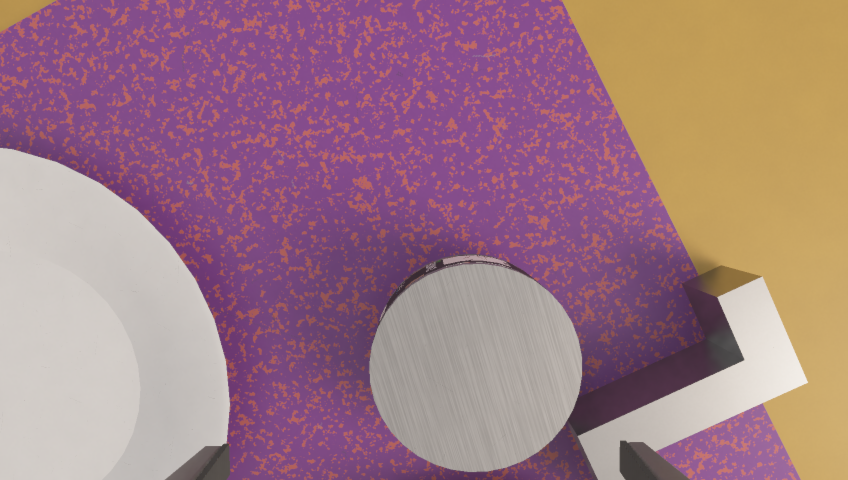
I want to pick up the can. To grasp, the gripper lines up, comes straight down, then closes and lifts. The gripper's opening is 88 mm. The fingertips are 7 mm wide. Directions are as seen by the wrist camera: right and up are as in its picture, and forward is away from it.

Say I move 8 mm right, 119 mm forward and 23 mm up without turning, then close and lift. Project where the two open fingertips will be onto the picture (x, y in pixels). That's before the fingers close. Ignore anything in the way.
(338, 303) and (550, 301)

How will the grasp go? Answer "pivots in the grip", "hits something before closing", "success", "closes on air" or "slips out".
hits something before closing
